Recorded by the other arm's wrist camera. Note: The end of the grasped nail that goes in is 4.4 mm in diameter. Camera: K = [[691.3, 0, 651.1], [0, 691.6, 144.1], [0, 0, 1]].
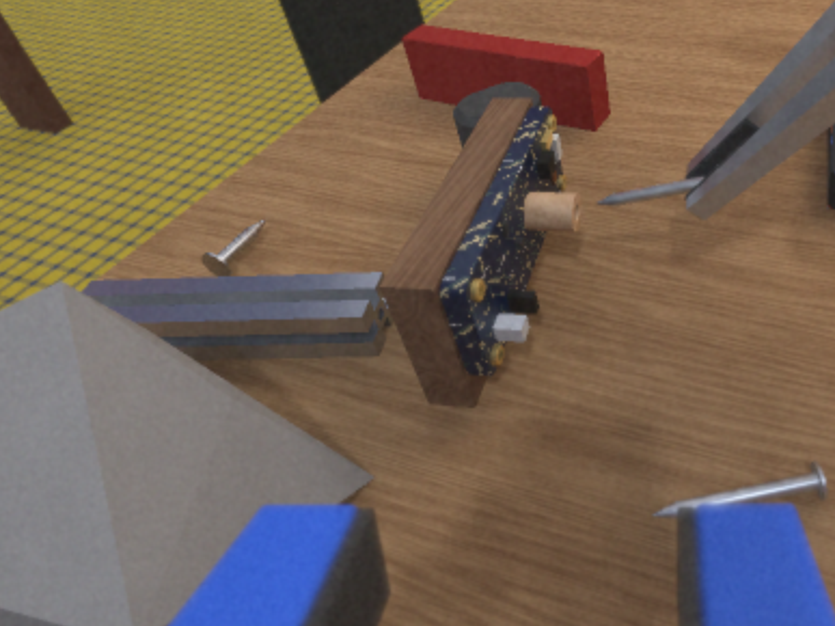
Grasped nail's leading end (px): (596, 203)
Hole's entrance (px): (576, 212)
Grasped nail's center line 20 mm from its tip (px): (649, 193)
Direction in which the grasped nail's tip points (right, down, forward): [-0.89, 0.20, 0.41]
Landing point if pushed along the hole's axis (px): (575, 202)
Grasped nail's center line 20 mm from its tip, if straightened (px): (655, 205)
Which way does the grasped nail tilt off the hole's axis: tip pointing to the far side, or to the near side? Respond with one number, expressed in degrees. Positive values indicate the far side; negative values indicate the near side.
17.4
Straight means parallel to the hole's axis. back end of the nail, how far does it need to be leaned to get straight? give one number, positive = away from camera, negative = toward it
+17.4°
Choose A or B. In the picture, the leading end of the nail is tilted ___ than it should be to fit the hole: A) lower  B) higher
A
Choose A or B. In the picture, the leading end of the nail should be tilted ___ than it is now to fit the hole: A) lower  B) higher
B
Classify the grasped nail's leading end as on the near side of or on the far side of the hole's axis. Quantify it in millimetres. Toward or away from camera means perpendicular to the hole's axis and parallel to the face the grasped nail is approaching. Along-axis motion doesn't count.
Hard to tell from this view: somewhere between 6.0 mm to the near side and 7.0 mm to the far side. A closer look or another angle would help.
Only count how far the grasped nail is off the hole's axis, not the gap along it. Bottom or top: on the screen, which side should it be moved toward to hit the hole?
bottom
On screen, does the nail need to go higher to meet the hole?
No
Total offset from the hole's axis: 4.6 mm
